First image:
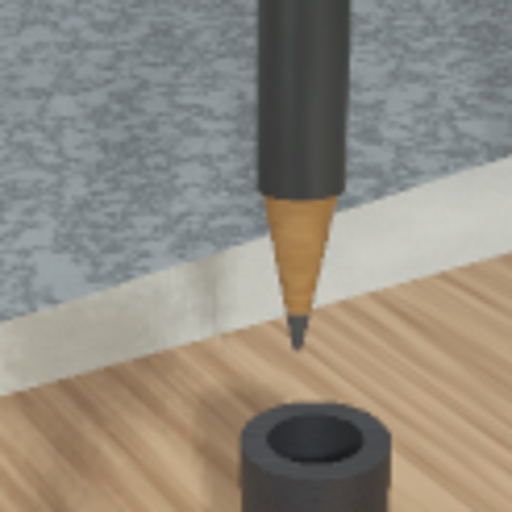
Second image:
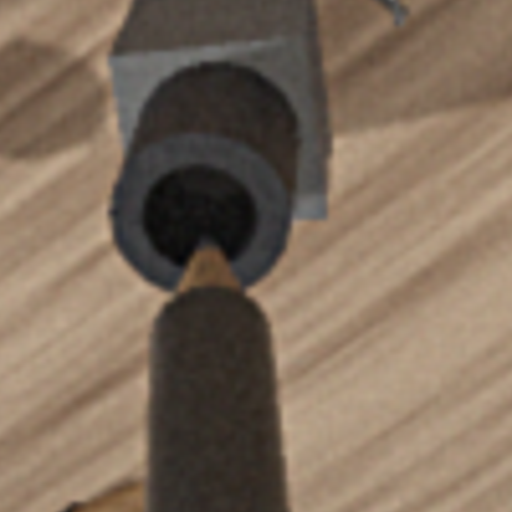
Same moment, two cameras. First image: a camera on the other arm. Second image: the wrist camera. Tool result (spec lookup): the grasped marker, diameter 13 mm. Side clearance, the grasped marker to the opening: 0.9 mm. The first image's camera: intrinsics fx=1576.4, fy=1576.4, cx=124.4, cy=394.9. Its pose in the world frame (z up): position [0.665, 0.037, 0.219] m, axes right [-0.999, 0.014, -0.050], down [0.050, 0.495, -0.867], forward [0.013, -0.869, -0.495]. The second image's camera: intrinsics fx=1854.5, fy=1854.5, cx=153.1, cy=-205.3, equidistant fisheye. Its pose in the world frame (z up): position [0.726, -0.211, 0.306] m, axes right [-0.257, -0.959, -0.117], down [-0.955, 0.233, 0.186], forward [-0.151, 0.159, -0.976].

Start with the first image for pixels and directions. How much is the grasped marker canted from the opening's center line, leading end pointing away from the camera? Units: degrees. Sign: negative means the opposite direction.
-6

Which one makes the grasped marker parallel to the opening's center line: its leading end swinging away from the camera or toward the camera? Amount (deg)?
away, 6°

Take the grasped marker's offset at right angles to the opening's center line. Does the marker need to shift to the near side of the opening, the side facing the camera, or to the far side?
near

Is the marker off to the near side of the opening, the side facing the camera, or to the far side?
far

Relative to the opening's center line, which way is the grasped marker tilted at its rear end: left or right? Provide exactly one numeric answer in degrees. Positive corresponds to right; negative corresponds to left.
1

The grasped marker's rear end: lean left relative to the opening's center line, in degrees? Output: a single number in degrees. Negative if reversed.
-1
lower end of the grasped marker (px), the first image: (297, 349)
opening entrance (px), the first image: (315, 438)
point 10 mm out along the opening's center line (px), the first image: (316, 381)
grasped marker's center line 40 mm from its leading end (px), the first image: (302, 84)
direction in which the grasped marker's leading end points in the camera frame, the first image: [0.03, 0.91, 0.41]
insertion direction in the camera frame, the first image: [0.05, 0.87, 0.50]
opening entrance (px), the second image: (199, 218)
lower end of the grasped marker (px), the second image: (207, 242)
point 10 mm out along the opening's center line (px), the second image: (191, 251)
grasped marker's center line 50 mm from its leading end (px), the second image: (215, 461)
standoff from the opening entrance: 13.9 mm
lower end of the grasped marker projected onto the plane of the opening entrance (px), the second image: (217, 196)
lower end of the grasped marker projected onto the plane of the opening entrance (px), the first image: (296, 429)
